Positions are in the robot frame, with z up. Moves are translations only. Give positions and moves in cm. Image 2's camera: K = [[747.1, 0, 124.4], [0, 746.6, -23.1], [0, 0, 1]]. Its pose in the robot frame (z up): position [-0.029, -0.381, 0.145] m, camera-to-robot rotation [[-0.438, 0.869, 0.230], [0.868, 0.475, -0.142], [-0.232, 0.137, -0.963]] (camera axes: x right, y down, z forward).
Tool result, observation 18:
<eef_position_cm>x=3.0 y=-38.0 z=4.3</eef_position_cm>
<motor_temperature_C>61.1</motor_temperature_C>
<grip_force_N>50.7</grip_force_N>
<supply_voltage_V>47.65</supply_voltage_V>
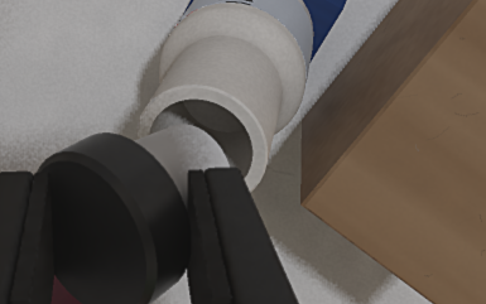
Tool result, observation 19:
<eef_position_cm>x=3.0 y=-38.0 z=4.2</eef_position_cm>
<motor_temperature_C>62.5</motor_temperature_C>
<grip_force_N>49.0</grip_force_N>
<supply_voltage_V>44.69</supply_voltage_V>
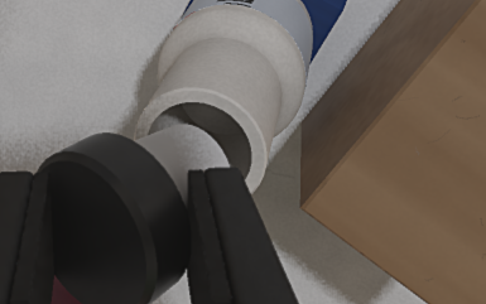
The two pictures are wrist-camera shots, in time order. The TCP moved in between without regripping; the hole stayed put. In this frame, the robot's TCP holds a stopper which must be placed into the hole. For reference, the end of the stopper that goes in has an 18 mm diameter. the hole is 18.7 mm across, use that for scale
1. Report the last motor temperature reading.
62.5 C

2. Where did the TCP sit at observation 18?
x=3.0 y=-38.0 z=4.3

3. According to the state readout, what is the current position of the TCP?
x=3.0 y=-38.0 z=4.2
